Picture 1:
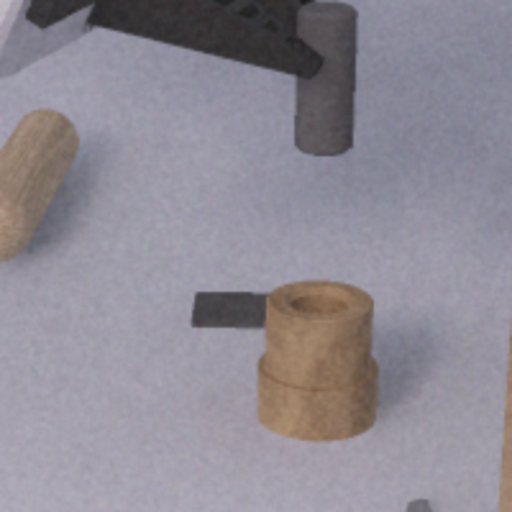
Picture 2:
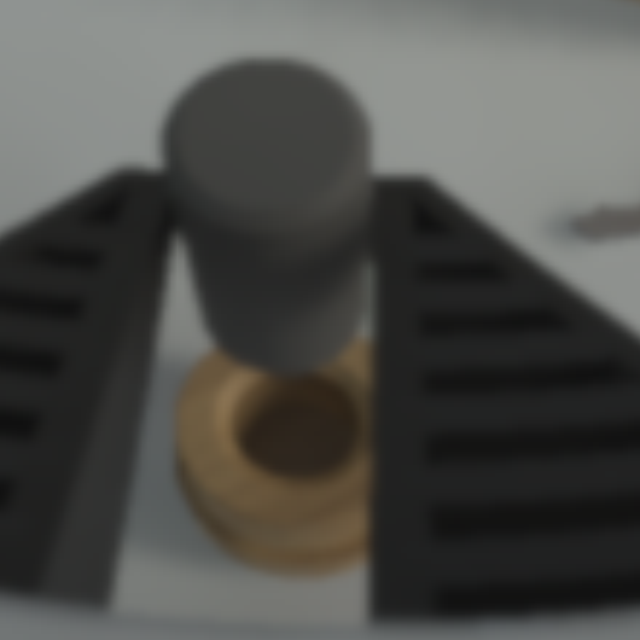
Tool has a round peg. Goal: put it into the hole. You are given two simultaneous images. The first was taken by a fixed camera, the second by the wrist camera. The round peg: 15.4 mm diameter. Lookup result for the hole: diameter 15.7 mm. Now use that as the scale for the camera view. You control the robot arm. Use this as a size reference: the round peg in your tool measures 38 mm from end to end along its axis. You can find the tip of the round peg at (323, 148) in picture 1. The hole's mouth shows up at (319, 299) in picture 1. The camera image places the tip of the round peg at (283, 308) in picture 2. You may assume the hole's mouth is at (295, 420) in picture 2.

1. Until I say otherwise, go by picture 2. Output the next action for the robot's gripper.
It's lined up and straight, so slide it straight in.
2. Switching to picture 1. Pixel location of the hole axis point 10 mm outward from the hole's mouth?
(320, 265)
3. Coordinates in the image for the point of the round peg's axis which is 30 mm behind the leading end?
(326, 37)
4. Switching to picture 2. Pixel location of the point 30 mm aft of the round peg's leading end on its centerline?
(270, 180)
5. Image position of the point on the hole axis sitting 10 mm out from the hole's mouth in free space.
(292, 399)
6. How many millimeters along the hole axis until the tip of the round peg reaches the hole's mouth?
43.2 mm
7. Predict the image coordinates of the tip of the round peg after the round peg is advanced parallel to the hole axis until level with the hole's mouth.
(295, 420)
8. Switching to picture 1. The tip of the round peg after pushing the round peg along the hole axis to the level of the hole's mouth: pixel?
(319, 299)
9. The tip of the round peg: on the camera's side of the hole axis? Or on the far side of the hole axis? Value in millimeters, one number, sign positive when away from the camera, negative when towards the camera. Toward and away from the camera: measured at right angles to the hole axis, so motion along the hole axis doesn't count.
-0.1
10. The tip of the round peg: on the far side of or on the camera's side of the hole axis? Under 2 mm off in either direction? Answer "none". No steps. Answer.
none
